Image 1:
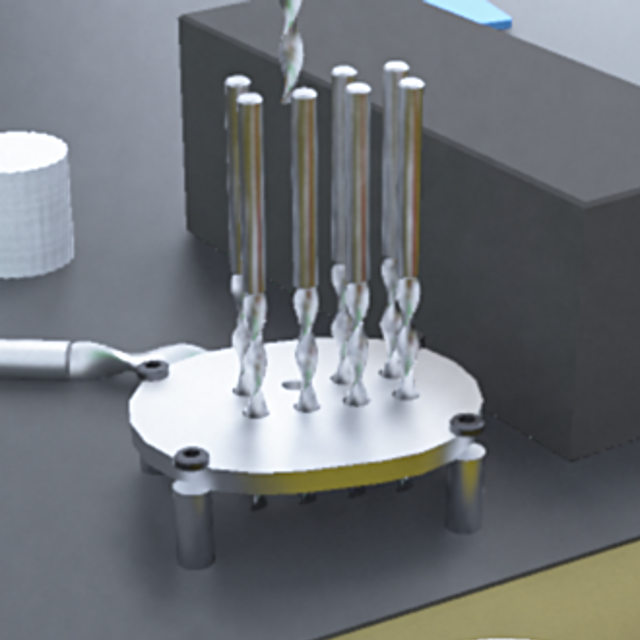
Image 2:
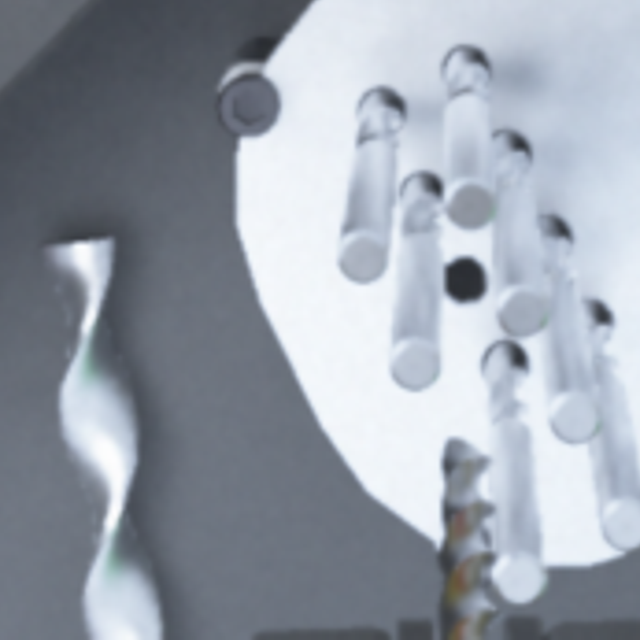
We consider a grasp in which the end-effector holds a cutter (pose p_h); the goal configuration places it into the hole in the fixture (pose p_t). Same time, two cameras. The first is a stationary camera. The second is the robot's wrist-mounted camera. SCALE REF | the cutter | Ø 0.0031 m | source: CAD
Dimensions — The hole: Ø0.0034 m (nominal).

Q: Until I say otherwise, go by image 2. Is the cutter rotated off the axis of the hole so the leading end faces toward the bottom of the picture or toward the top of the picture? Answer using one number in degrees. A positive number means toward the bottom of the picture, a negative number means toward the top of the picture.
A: 0
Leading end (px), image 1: (291, 100)
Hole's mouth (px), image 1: (294, 384)
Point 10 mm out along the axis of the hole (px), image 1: (293, 317)
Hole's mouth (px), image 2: (464, 280)
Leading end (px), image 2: (467, 454)
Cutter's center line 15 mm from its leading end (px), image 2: (468, 543)
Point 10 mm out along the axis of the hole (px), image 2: (464, 317)
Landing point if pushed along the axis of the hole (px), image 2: (464, 280)
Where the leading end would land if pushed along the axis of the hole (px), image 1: (294, 384)
